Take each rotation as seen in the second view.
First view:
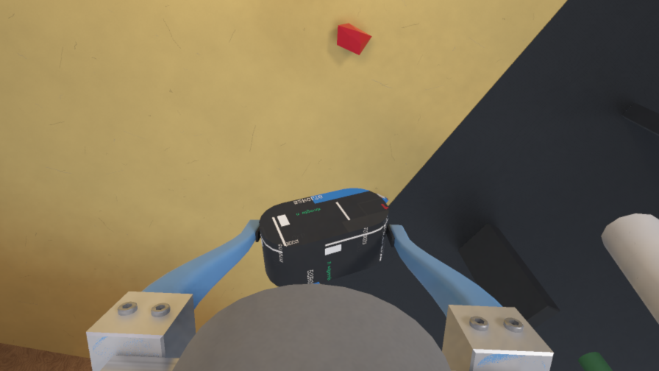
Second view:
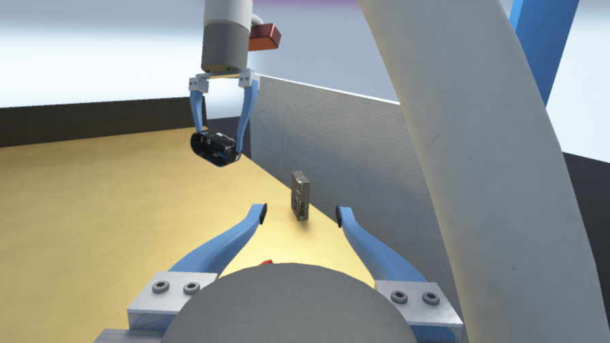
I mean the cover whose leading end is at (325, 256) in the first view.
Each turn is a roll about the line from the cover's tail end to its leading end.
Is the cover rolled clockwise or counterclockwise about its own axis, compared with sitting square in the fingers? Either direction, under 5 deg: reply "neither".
clockwise

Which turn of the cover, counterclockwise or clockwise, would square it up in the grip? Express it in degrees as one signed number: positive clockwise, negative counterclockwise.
-24
